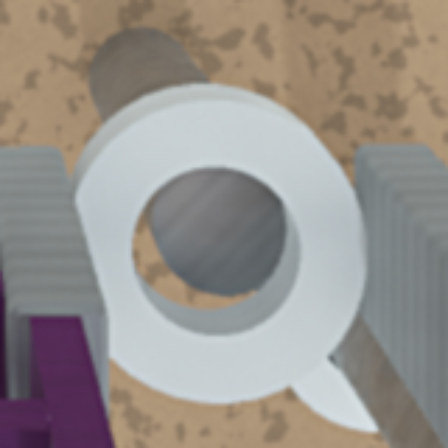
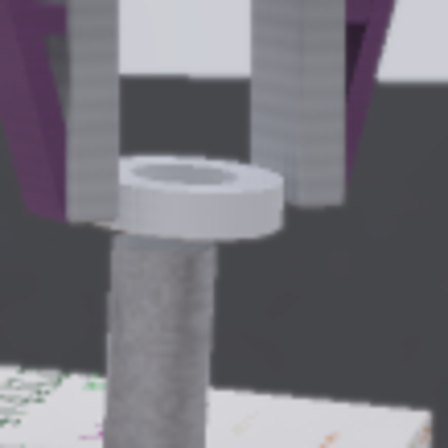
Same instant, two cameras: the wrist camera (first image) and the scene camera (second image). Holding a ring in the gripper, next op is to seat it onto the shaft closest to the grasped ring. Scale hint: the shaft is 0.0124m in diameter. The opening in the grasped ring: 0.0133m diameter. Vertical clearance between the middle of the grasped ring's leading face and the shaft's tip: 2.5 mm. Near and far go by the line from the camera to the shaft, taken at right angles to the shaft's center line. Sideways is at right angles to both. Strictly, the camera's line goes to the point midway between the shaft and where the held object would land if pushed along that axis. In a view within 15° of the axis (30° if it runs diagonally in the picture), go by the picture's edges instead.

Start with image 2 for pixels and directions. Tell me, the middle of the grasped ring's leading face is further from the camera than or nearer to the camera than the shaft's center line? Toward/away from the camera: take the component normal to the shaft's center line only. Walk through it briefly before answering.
Image 2: leading end at (182, 221), shaft at (164, 242)
Image 1: leading end at (205, 227), shaft at (226, 221)
Let g be the gap along the axis, d the offset away from image 2's camera, and s the offset to the right in image 2
s ≈ 2.0 mm
In image 2 it looks 2.6 mm out along the axis: 0.98 g + 0.22 d = 2.6
In image 1 it looks -1.8 mm across the axis (right is positive): -0.84 d - 0.54 s = -1.8
Solving: g = 2.5 mm, d = 0.9 mm
Final answer: further
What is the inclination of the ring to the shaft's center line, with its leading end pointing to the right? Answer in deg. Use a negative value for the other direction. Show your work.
Leading end at (182, 221)
10 mm back along its center line: (187, 138)
If it were straight, that would be at (187, 139)
The difference has a component of 0.5 px to the right
At about 8.4 px/mm, that's 0.5 / 8.4 = 0.1 mm
Its back end leans asin(0.1 / 10) = 1° that way, so its leading end points to the left
Final answer: -1
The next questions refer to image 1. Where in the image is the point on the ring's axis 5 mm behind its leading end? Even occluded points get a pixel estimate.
(214, 248)
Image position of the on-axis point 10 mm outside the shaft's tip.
(249, 260)
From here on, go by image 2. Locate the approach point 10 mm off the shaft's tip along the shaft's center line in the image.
(168, 160)
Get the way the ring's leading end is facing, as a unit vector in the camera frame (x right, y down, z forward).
[-0.07, 0.98, 0.19]
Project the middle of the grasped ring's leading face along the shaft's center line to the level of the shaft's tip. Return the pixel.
(181, 241)
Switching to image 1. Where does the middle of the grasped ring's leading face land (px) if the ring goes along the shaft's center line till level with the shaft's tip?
(200, 218)
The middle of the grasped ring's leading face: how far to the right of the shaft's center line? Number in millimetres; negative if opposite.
-1.8
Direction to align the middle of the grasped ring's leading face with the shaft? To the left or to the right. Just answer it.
right
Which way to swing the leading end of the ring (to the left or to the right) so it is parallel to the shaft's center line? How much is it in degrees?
1° left
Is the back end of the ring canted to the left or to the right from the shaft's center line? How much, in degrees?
1° left
